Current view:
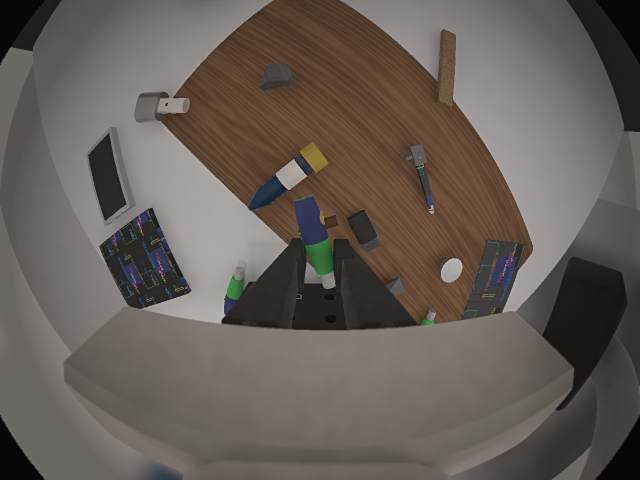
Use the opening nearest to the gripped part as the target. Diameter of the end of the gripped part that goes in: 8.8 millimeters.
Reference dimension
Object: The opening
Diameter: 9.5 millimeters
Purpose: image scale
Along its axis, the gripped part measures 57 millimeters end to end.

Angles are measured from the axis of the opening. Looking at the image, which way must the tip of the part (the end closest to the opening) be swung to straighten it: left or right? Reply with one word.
left

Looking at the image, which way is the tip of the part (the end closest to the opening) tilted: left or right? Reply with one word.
right
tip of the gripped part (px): (330, 285)
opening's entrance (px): (330, 318)
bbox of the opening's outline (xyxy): [324, 314, 337, 322]
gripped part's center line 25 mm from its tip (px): (319, 249)
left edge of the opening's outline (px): (324, 318)
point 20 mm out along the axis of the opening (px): (331, 294)
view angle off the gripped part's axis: 62°
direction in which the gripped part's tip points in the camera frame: [0.28, 0.92, 0.28]
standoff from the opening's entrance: 28.4 mm
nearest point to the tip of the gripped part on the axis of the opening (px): (332, 283)
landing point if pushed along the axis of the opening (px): (328, 320)
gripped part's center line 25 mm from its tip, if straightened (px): (331, 247)
